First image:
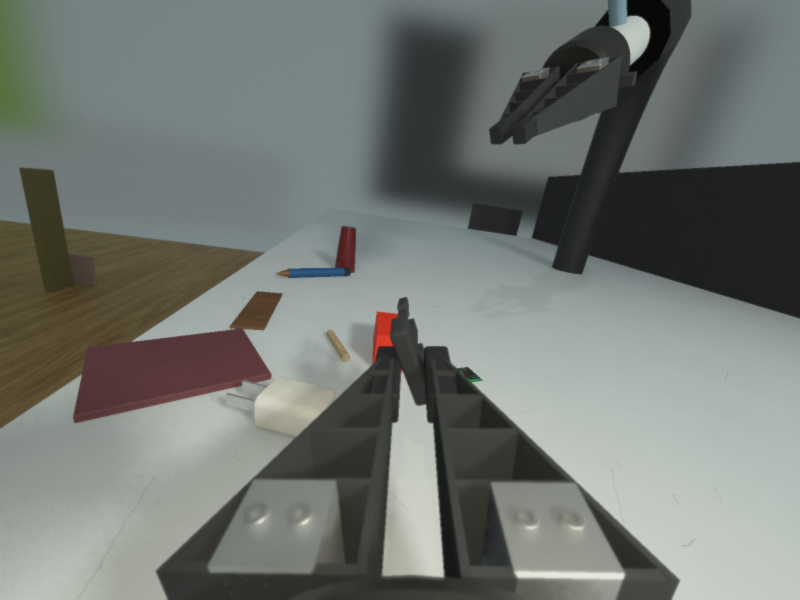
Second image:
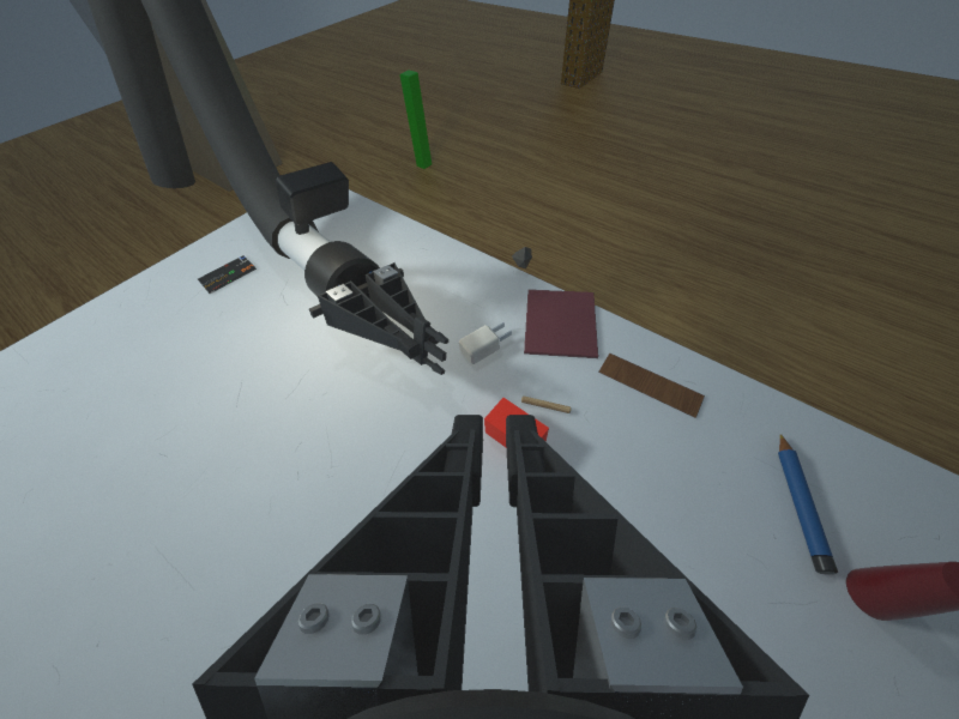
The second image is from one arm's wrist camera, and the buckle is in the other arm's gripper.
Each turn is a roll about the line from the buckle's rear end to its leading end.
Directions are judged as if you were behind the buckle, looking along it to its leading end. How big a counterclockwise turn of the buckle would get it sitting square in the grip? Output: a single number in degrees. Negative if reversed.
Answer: -16.1
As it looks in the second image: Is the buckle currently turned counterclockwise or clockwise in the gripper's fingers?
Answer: clockwise
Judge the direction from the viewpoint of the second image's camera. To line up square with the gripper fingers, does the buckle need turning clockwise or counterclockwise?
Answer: counterclockwise
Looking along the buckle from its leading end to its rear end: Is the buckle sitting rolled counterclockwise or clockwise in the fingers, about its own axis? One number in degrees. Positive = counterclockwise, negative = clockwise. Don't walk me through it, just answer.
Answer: -16.1
